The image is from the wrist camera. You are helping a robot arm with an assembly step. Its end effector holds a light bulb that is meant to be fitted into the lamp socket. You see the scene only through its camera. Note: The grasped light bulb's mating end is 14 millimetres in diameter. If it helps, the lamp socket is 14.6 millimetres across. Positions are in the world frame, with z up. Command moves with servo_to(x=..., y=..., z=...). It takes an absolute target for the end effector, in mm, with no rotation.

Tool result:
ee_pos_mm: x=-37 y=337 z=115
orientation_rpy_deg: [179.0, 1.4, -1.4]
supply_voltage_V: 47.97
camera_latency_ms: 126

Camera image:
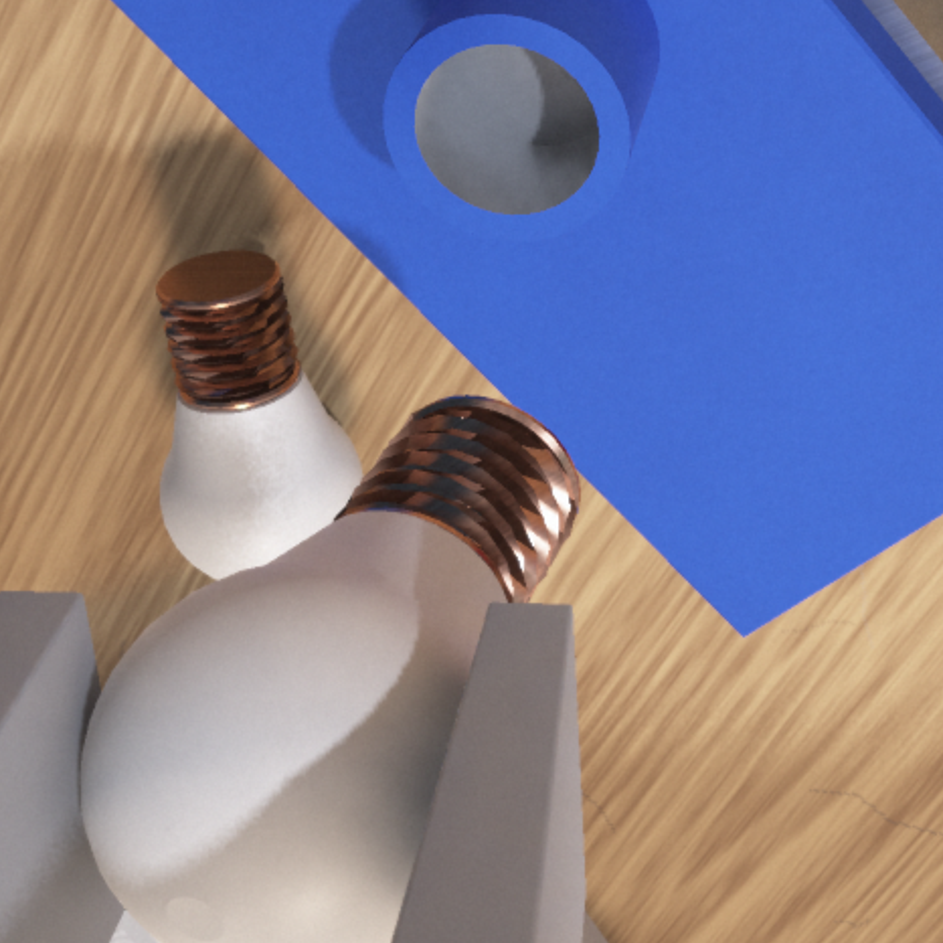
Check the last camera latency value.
126 ms

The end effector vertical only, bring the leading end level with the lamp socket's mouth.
servo_to(x=-37, y=337, z=89)
